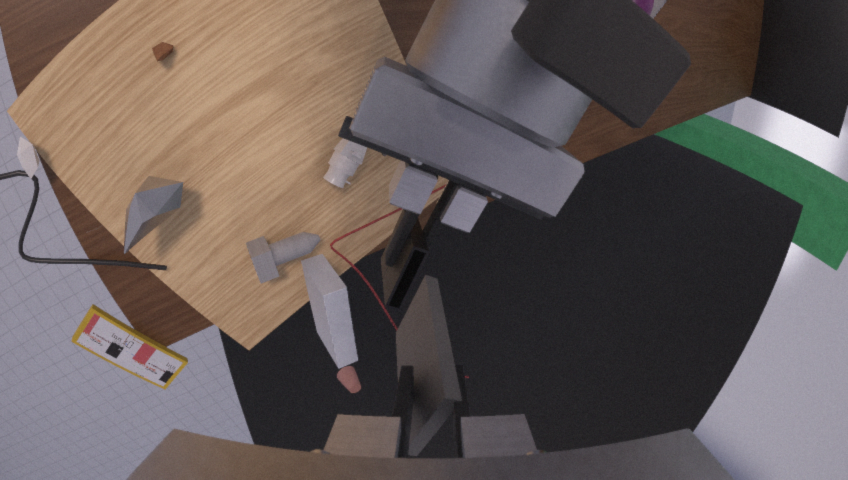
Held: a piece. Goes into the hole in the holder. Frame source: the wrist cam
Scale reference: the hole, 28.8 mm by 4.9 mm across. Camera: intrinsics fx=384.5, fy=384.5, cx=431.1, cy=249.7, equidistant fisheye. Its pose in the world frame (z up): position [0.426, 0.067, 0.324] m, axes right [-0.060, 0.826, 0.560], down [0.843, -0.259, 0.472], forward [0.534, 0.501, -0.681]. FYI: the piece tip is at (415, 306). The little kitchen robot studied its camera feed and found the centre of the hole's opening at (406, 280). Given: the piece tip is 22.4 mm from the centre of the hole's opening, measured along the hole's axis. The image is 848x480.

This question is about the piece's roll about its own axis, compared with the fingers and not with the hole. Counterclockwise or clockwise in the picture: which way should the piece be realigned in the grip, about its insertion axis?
counterclockwise
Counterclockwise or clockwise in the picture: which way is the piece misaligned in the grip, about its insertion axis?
clockwise
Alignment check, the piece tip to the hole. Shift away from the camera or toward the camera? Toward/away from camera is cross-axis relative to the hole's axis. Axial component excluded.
Away
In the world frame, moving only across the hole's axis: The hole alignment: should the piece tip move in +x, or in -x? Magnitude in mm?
+x, 2.2 mm
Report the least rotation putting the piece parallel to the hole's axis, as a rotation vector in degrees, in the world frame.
[-3, -2, -1]
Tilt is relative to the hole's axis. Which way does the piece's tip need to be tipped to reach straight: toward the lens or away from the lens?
Away from the lens, by 2°.
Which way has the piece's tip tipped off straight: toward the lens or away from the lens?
Toward the lens, by 2°.
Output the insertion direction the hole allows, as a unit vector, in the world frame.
[0.10, 0.43, -0.90]
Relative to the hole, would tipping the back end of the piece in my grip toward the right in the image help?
Yes
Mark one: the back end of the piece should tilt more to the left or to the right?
right
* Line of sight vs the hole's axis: 32°
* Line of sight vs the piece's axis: 38°
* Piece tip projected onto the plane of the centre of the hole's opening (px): (408, 275)
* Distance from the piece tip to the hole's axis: 2.4 mm
